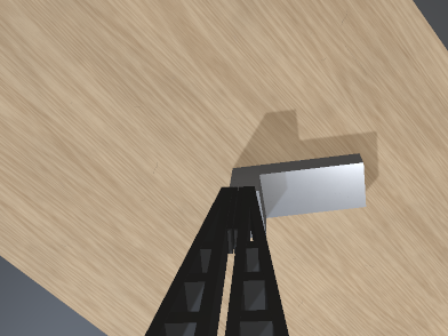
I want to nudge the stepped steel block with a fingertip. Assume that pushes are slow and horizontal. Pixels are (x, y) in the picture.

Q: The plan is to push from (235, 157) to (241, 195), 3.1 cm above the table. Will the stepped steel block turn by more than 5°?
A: Yes
